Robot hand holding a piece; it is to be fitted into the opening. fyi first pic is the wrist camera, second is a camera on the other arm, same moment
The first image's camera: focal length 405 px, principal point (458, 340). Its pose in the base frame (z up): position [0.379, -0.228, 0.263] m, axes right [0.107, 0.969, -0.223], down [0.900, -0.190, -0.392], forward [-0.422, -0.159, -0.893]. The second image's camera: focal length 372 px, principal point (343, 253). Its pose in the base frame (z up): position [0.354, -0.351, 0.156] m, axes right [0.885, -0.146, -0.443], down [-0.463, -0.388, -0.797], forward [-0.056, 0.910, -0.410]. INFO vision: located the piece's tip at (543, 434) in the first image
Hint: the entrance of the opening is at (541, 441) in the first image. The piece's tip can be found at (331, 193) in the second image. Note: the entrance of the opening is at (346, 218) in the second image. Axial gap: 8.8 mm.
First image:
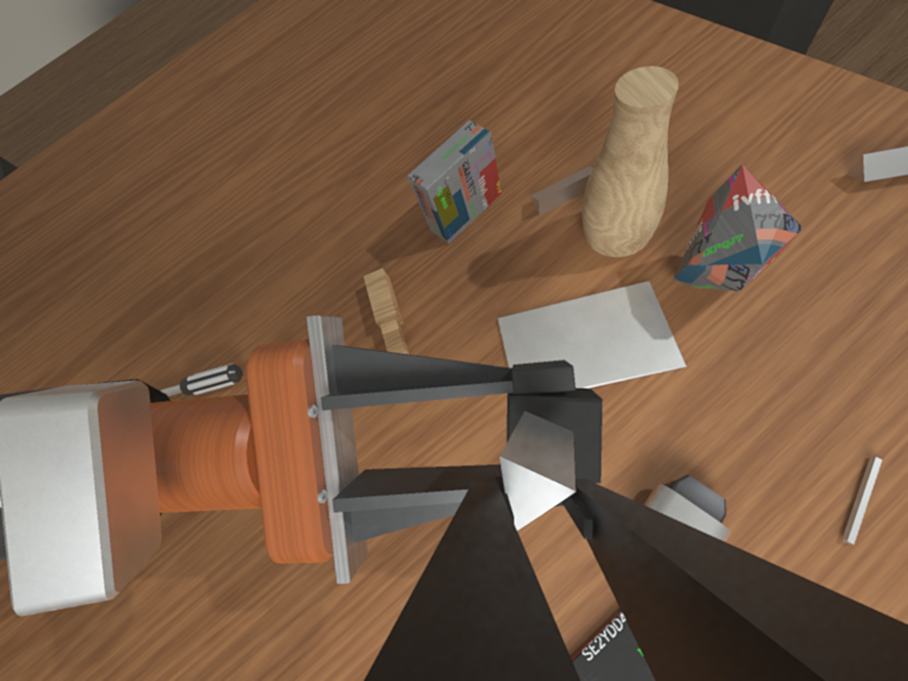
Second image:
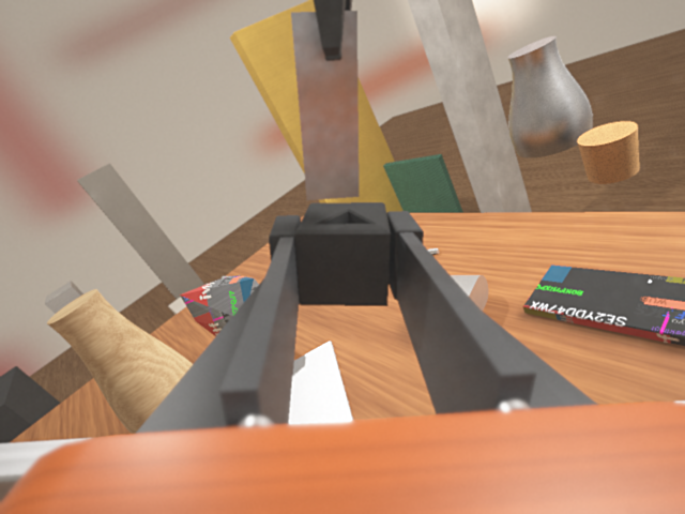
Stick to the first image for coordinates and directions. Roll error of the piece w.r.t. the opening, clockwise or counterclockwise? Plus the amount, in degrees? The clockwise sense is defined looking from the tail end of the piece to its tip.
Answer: counterclockwise, 10°
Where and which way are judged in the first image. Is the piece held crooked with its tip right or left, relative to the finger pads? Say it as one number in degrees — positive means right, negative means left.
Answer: +15
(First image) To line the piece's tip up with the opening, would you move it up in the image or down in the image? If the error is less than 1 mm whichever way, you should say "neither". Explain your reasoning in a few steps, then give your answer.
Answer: Tip at (543, 434), opening at (541, 441)
Gap along the axis ≈ 8.8 mm
Pushed straight in, it lands at (542, 428)
Its miss has a component of 13.4 px up in the image
Scale that way ≈ 2.75 px/mm
Offset = 13.4 / 2.75 = 4.9 mm
So: down
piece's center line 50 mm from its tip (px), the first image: (528, 491)
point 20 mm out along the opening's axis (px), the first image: (544, 459)
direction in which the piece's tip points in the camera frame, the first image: [0.26, -0.03, 0.96]
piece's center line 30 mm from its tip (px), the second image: (327, 97)
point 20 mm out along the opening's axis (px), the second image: (345, 159)
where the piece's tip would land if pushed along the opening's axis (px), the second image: (332, 218)
